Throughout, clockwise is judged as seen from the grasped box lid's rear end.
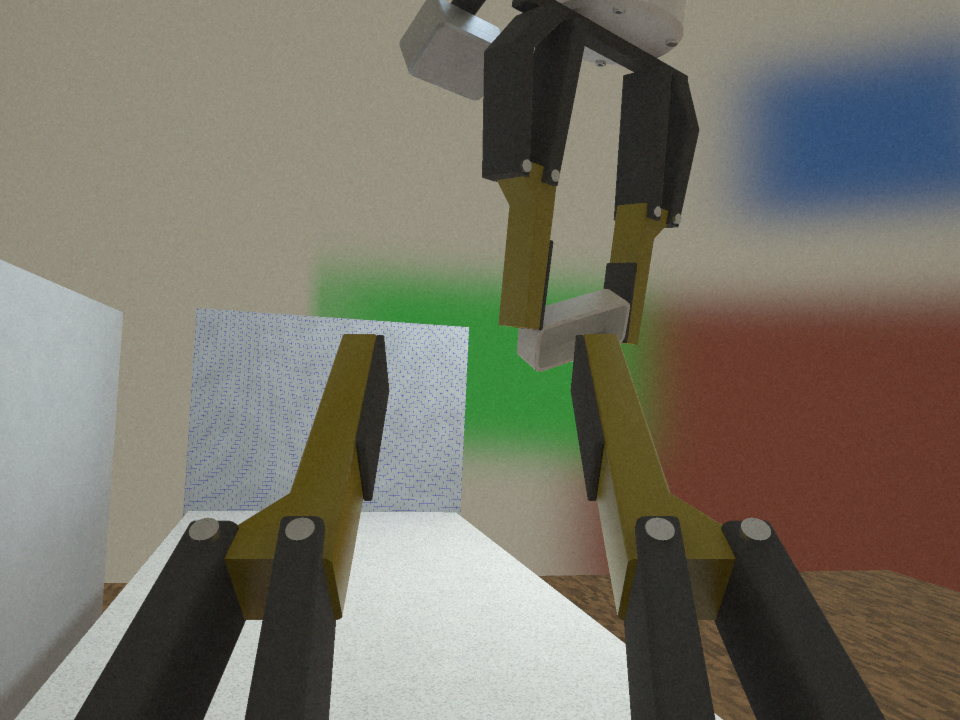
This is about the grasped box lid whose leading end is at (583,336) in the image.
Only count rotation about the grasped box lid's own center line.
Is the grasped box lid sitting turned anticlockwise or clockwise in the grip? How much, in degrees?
23° clockwise
